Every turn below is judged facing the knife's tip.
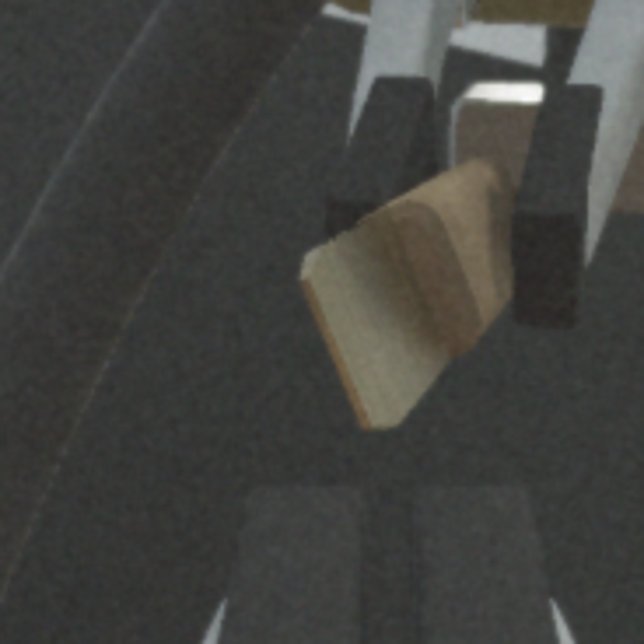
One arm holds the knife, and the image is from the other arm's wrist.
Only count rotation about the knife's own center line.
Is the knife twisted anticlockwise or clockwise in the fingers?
anticlockwise
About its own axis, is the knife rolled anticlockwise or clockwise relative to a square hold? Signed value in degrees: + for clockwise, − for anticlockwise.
-26
